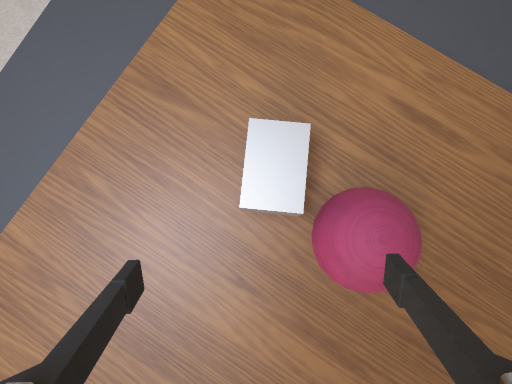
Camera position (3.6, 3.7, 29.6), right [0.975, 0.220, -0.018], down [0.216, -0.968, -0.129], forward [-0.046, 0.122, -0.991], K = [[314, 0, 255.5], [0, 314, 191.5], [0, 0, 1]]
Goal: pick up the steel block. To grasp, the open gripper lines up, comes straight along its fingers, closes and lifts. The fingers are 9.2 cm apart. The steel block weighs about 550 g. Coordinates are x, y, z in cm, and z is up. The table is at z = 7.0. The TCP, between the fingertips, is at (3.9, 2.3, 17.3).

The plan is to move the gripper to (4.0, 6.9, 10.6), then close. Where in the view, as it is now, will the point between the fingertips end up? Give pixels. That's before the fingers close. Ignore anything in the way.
(279, 183)

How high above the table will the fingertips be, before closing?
3.6 cm

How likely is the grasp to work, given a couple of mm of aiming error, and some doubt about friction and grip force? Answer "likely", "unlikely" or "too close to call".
unlikely

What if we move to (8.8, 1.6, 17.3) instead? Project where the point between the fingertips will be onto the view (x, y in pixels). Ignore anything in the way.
(387, 322)

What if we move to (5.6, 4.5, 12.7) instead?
(303, 227)

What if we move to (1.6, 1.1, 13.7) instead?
(212, 276)

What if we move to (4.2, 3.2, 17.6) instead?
(275, 250)

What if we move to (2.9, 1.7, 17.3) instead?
(233, 283)

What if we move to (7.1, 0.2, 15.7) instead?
(325, 335)

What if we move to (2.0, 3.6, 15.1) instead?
(229, 227)

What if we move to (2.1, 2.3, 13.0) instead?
(228, 253)
